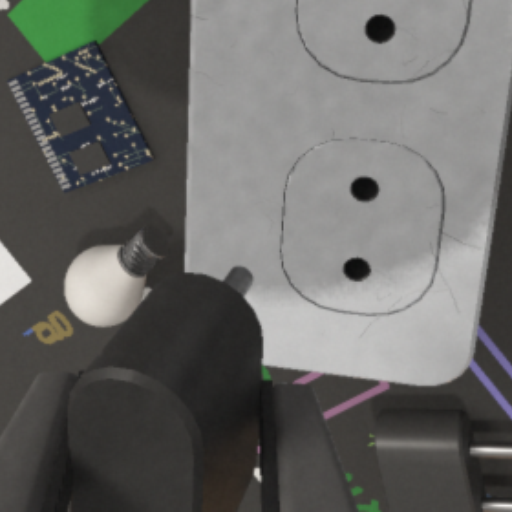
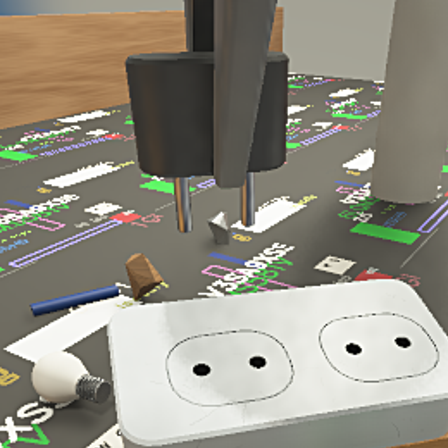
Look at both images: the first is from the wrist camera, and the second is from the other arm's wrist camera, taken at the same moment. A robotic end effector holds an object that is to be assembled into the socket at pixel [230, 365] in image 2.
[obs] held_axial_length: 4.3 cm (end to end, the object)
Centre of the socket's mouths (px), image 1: [360, 230]
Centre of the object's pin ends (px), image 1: [240, 323]
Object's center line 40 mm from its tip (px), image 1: [140, 487]
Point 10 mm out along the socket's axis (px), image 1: [360, 254]
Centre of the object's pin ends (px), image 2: [217, 228]
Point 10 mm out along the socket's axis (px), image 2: [230, 343]
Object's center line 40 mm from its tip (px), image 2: [208, 68]
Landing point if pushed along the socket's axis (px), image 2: [216, 325]
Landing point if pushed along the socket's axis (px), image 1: [263, 220]

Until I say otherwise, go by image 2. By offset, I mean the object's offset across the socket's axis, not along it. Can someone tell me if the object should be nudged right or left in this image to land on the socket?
It should be nudged right.

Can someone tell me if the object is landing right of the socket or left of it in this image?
It's landing left of it.

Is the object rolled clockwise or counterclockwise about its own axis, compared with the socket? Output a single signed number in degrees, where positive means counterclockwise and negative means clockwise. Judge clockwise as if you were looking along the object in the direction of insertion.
0

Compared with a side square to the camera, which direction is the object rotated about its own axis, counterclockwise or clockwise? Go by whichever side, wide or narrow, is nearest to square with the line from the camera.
Counterclockwise

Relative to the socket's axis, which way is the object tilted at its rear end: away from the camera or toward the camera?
Away

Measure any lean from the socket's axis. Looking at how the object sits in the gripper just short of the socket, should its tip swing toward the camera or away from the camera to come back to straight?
Its tip should swing 11° away from the camera.

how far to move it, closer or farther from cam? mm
closer, 19.9 mm

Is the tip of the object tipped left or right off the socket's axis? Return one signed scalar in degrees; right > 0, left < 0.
3

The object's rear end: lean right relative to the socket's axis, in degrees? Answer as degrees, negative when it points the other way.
-3

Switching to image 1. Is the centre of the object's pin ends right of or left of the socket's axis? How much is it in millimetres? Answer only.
Left, 20.4 mm

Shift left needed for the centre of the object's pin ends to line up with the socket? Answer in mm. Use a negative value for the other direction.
-20.4
